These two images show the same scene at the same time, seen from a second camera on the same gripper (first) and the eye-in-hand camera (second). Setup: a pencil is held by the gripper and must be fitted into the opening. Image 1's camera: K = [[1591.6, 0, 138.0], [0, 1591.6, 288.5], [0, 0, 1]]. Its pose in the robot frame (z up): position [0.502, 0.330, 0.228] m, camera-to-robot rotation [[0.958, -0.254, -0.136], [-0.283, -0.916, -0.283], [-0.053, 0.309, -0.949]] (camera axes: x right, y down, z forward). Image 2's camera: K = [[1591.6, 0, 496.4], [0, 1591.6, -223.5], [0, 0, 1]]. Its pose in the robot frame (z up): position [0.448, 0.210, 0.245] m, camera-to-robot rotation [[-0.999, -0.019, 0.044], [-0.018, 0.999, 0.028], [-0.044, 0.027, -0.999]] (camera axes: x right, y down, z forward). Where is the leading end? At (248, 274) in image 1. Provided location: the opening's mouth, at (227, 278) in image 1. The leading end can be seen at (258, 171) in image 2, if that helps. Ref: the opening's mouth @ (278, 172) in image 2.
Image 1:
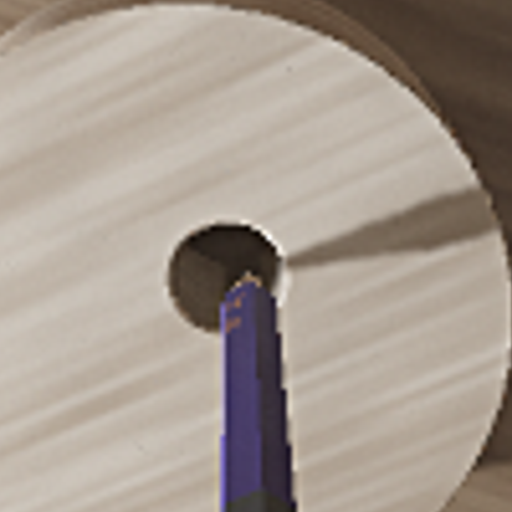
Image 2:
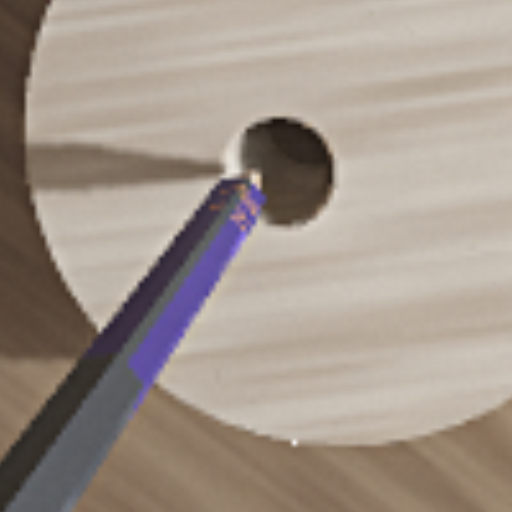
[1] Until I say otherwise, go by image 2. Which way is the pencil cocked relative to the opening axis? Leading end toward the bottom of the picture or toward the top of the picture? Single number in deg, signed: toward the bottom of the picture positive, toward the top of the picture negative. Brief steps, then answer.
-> Leading end at (258, 171)
50 mm back along its center line: (164, 304)
If it were straight, that would be at (164, 304)
The difference has a component of 0.0 px toward the bottom of the picture
At about 9.59 px/mm, that's 0.0 / 9.59 = 0.0 mm
Its tail end leans asin(0.0 / 50) = 0° that way
Answer: 0

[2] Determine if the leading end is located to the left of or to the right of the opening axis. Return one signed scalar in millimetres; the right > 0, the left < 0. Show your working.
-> Leading end at (258, 171), opening at (278, 172)
Gap along the axis ≈ 0.2 mm
Pushed straight in, it lands at (258, 171)
Its miss has a component of 19.5 px to the left
Scale that way ≈ 7.37 px/mm
Offset = 19.5 / 7.37 = 2.6 mm
Answer: -2.6

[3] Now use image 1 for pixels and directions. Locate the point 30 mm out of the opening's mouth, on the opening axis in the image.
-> (228, 361)

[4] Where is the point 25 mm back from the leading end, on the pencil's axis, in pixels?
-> (250, 341)

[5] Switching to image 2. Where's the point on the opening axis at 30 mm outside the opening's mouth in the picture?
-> (231, 244)

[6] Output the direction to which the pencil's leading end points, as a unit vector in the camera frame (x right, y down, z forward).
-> [0.04, -0.03, 1.00]

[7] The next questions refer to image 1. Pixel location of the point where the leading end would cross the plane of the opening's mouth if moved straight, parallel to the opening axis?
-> (248, 274)

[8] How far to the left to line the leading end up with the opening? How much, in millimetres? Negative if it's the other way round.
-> 2.6

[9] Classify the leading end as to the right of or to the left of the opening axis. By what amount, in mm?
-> 2.6 mm right
